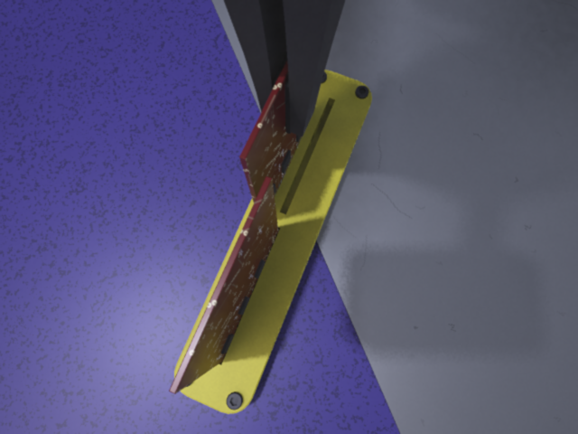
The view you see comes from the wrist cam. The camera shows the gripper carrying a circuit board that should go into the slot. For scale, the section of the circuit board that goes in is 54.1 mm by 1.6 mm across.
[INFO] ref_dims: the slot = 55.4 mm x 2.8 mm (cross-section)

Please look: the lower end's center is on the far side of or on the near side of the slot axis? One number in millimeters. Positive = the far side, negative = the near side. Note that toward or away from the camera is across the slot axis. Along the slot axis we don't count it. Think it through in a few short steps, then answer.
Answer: Lower end at (288, 163), slot at (308, 153)
Gap along the axis ≈ 1.2 mm
Pushed straight in, it lands at (288, 164)
Its miss has a component of 11.5 px to the near side
Scale that way ≈ 2.25 px/mm
Offset = 11.5 / 2.25 = 5.1 mm
Answer: -5.1

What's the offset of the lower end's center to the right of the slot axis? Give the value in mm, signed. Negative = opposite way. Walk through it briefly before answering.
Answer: Lower end at (288, 163), slot at (308, 153)
Gap along the axis ≈ 1.2 mm
Pushed straight in, it lands at (288, 164)
Its miss has a component of 19.5 px left
Scale that way ≈ 2.41 px/mm
Offset = 19.5 / 2.41 = 8.1 mm
Answer: -8.1

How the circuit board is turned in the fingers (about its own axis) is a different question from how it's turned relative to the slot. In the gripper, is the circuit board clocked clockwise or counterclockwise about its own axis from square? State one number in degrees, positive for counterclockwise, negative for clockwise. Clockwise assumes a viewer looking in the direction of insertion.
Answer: 0

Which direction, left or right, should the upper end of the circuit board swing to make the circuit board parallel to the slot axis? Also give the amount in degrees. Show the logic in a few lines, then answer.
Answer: Lower end at (288, 163)
50 mm back along its center line: (287, 96)
If it were straight, that would be at (287, 96)
The difference has a component of 0.0 px left
At about 3.5 px/mm, that's 0.0 / 3.5 = 0.0 mm
Its upper end leans asin(0.0 / 50) = 0° that way
Answer: 0°

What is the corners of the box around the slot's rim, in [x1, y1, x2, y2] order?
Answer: [279, 97, 335, 214]

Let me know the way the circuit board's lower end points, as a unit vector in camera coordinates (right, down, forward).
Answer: [0.00, 0.25, 0.97]
